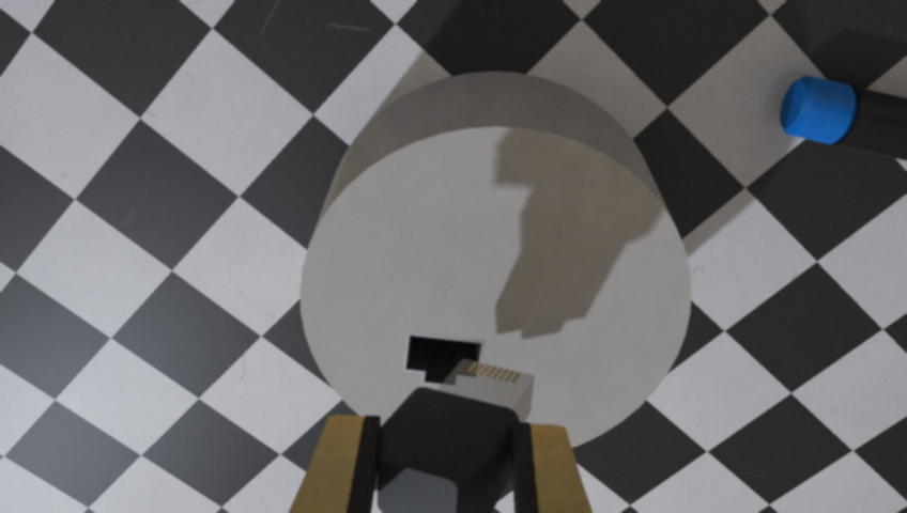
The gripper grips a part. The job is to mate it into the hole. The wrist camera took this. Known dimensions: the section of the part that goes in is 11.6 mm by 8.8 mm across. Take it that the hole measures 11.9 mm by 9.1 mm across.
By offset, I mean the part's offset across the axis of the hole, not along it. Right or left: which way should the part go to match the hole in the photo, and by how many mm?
Left, 9 mm
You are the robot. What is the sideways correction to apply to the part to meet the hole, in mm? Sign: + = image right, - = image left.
-9 mm
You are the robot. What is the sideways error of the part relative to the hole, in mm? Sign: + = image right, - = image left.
+9 mm
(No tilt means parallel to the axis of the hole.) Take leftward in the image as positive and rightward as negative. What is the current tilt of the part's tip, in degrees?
-20°
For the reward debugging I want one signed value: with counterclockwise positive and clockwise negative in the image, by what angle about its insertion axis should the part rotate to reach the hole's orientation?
-5°
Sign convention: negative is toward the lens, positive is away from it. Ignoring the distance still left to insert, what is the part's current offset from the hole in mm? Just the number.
-1
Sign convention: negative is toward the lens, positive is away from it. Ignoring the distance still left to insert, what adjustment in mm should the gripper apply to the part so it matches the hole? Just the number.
1
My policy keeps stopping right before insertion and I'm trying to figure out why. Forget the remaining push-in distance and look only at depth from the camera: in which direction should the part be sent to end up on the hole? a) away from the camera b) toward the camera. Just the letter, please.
a
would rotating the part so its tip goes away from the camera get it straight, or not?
no
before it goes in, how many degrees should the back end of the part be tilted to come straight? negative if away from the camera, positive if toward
-9°
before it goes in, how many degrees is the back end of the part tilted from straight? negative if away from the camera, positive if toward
+9°
